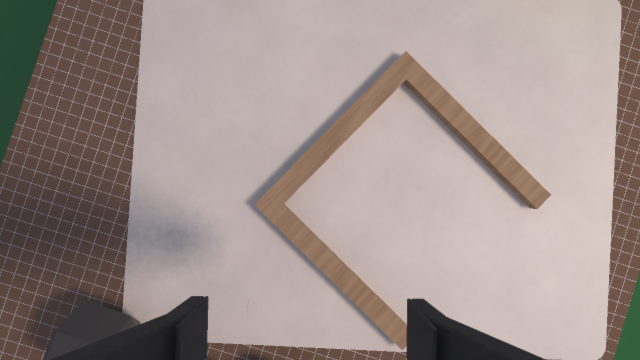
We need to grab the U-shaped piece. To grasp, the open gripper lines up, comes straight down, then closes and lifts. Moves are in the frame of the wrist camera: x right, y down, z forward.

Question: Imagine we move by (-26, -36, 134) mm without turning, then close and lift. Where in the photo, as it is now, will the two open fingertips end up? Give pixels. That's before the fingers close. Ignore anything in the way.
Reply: (229, 207) and (331, 209)

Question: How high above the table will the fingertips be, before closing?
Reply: 5 mm

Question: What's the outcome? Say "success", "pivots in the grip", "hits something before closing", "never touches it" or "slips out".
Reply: success
